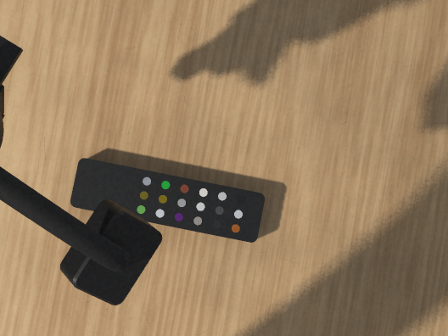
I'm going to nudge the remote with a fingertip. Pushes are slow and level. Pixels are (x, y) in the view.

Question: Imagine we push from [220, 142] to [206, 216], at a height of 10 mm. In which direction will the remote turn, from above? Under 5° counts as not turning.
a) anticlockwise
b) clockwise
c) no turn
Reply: b

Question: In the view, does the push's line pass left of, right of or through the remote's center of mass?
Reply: Right of it

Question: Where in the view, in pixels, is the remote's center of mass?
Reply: [167, 200]

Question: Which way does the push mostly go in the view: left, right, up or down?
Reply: down
